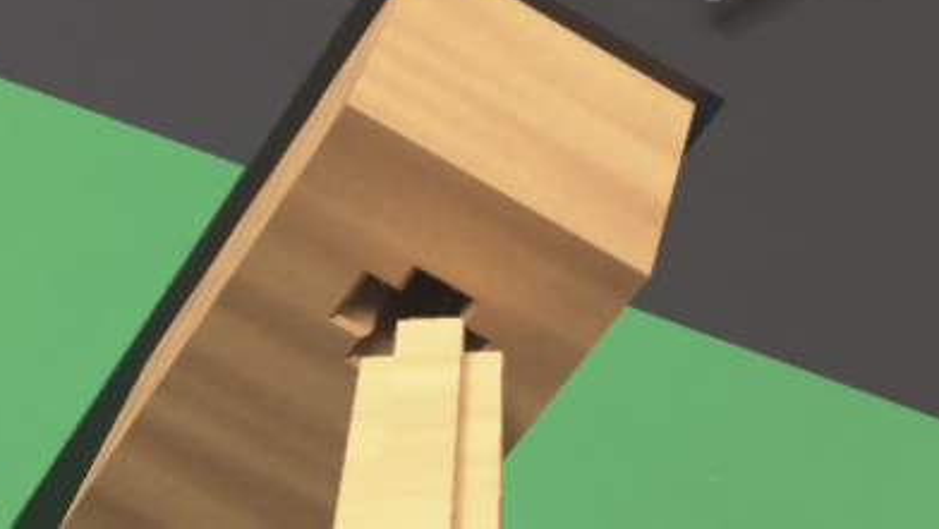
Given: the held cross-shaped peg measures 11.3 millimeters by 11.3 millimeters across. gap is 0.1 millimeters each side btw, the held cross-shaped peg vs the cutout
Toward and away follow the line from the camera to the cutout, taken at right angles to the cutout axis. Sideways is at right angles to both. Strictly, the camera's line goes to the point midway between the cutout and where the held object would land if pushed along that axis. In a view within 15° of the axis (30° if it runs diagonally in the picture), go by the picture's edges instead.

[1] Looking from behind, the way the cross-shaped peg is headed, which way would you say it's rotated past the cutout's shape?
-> Counterclockwise.
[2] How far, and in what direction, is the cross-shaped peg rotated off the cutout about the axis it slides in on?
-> 33 degrees counterclockwise
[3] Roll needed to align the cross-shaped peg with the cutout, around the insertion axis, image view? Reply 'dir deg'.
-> cw 33
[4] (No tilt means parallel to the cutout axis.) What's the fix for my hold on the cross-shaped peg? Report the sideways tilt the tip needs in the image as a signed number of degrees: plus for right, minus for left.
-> 6°
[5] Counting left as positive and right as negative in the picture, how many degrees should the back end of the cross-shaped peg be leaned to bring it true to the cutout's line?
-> 6°
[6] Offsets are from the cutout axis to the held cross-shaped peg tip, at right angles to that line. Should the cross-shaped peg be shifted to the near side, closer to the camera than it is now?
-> Yes
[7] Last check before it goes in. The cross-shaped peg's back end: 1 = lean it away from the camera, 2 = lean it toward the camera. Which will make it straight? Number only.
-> 1
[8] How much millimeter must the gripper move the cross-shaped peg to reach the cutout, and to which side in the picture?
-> 3 mm to the left
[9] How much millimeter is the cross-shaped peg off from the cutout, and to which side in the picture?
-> 3 mm to the right
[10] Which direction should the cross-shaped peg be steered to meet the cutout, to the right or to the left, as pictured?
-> It should be steered to the left.
